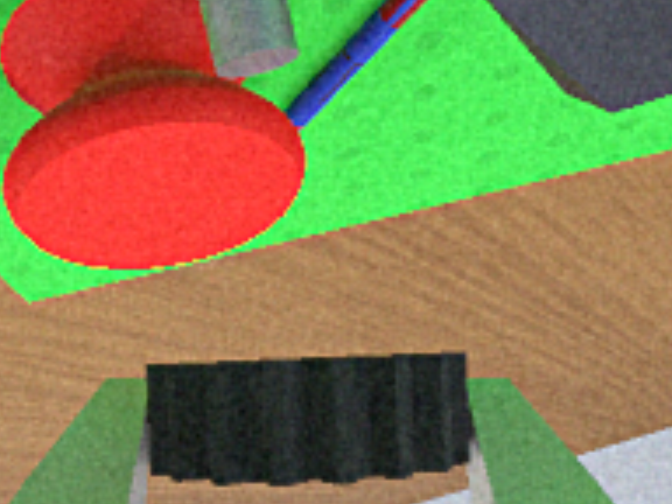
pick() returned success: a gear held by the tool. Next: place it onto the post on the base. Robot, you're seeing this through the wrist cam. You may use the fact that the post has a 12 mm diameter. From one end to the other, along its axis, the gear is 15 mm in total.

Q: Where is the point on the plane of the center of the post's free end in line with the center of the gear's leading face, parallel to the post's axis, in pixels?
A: (237, 72)
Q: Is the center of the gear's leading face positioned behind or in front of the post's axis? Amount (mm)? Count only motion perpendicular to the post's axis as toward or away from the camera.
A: 2 mm behind
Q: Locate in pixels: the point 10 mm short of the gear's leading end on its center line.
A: (307, 426)
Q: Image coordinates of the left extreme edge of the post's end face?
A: (216, 73)
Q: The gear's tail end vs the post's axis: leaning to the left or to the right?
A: Left
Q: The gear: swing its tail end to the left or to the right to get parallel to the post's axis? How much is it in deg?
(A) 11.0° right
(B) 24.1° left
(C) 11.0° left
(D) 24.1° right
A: A
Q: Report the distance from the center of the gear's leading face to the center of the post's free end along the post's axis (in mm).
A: 42
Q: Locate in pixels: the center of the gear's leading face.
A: (305, 358)
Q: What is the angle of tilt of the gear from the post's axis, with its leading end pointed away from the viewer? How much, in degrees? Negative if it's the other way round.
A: 3.7
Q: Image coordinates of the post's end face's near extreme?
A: (255, 51)
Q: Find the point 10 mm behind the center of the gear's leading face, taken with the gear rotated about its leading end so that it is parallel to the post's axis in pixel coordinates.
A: (320, 424)
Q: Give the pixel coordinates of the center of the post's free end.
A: (257, 63)
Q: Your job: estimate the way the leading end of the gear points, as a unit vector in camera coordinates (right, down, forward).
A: [-0.04, -1.00, -0.02]
